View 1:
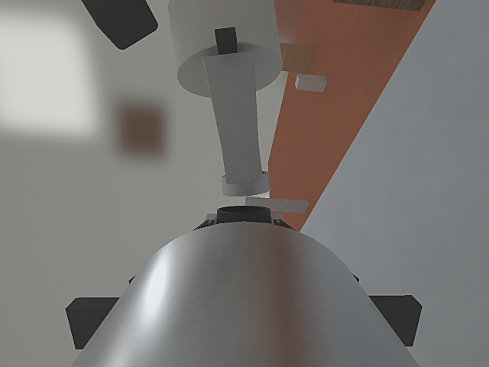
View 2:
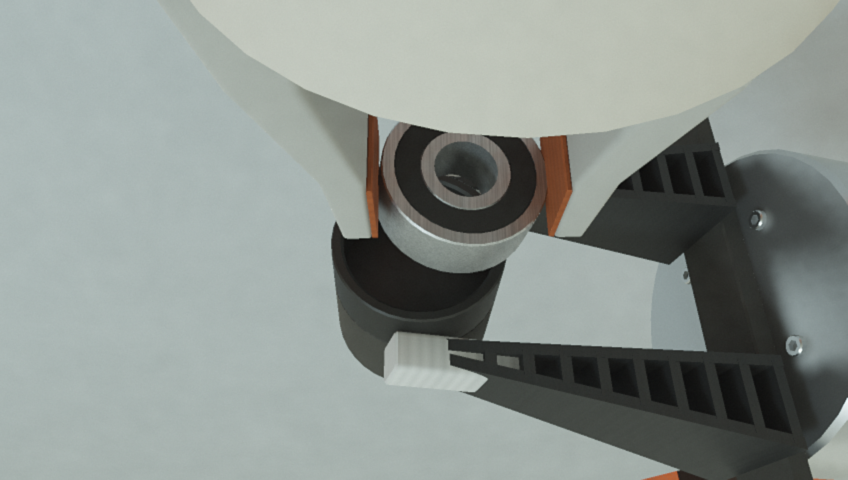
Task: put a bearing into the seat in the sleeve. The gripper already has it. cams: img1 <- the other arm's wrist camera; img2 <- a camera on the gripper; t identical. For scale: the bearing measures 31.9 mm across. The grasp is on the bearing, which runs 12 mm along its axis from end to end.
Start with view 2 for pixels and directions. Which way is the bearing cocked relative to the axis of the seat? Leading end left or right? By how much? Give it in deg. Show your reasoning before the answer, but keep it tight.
Leading end at [453, 200]
10 mm back along its center line: [463, 174]
If it were straight, that would be at [458, 170]
The difference has a component of 6.0 px right
At about 5.29 px/mm, that's 6.0 / 5.29 = 1.1 mm
Its rear end leans asin(1.1 / 10) = 6° that way, so its leading end points left
So: Left, 6°
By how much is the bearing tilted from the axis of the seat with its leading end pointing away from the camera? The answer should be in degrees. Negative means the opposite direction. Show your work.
Leading end at [453, 200]
10 mm back along its center line: [463, 174]
If it were straight, that would be at [458, 170]
The difference has a component of 3.2 px closer to the camera
At about 4.22 px/mm, that's 3.2 / 4.22 = 0.8 mm
Its rear end leans asin(0.8 / 10) = 5° that way, so its leading end points farther from the camera
So: 5
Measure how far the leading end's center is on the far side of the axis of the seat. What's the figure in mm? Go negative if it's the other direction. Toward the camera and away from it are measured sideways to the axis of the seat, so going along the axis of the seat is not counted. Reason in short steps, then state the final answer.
View 2: leading end at [453, 200], seat at [419, 240]
View 1: leading end at [246, 191], seat at [243, 208]
Let g be the gap along the axis, d the offset away from view 2's camera, and s the offset to the right in view 2
s ≈ 6.0 mm
In view 2 it looks 8.7 mm out along the axis: 0.52 g + 0.85 d - 0.03 s = 8.7
In view 1 it looks 11.7 mm out along the axis: 0.99 g - 0.02 d - 0.14 s = 11.7
Solving: g = 12.7 mm, d = 2.7 mm
So: 2.7
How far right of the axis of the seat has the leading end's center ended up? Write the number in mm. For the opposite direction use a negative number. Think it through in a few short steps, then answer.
Leading end at [453, 200], seat at [419, 240]
Gap along the axis ≈ 12.8 mm
Pushed straight in, it lands at [448, 234]
Its miss has a component of 27.8 px right
Scale that way ≈ 4.64 px/mm
Offset = 27.8 / 4.64 = 6.0 mm
So: 6.0
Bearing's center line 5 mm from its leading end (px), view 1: [245, 184]
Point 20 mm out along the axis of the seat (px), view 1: [243, 180]
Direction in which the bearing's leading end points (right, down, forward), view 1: [0.09, 0.99, 0.13]
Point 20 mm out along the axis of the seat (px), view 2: [424, 186]
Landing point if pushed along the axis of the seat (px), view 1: [246, 210]
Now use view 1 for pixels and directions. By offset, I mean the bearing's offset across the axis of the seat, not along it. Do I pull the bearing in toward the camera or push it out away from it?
Push it out away from the camera, 6.2 mm.
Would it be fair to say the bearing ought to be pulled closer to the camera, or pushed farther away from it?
pushed
